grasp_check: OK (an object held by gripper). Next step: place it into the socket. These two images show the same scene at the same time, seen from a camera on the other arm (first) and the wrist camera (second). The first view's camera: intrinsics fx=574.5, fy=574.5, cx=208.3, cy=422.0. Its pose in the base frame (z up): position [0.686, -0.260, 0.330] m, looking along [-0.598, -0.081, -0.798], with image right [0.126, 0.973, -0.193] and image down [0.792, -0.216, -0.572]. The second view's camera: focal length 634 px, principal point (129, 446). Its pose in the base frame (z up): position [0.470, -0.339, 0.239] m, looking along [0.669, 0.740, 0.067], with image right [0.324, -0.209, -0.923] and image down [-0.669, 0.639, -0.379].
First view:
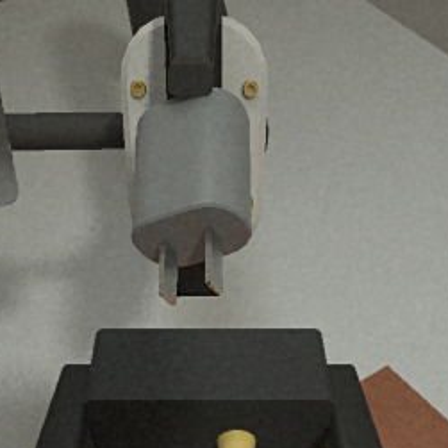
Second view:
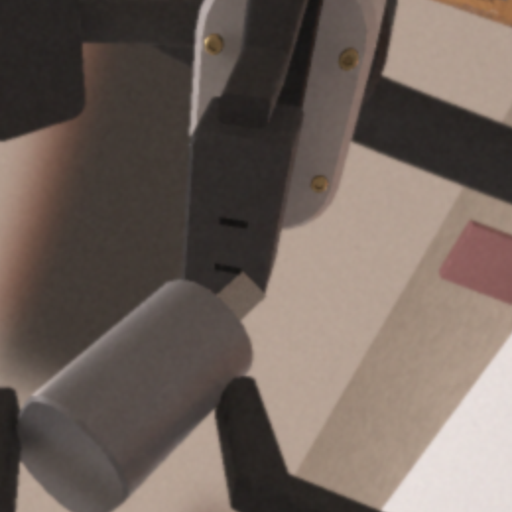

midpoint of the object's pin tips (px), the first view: (190, 295)
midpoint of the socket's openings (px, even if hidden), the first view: (233, 368)
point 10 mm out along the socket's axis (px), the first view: (232, 333)
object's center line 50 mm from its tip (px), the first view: (192, 126)
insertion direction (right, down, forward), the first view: [0.00, 0.79, -0.61]
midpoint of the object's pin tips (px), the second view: (237, 302)
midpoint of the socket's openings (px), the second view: (230, 246)
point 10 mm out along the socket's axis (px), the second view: (220, 271)
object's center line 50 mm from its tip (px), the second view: (63, 465)
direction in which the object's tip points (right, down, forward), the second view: [0.63, -0.62, 0.46]
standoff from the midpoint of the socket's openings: 30.8 mm
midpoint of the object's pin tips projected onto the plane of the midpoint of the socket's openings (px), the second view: (266, 216)
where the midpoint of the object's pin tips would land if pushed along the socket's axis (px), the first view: (187, 392)

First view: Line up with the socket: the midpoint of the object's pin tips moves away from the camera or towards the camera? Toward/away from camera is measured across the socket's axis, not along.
towards

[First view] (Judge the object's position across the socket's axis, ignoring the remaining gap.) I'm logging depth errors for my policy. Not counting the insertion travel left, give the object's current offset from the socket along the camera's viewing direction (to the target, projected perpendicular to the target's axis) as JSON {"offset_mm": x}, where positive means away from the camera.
{"offset_mm": 7.3}

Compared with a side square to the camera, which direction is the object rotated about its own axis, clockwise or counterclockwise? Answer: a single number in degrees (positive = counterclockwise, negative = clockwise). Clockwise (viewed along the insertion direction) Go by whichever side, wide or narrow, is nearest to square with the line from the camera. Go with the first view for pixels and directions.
-29

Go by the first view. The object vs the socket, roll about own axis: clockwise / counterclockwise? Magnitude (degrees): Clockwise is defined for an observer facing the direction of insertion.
clockwise, 27 degrees

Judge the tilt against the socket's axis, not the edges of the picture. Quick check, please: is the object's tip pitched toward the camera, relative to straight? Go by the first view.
No

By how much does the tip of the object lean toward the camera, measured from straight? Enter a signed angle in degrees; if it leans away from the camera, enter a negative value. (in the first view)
-21°

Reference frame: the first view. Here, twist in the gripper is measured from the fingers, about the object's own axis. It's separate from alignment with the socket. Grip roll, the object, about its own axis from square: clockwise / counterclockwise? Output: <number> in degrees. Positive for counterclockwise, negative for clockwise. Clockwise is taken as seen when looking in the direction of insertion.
-26

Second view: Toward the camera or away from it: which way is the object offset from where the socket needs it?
Toward
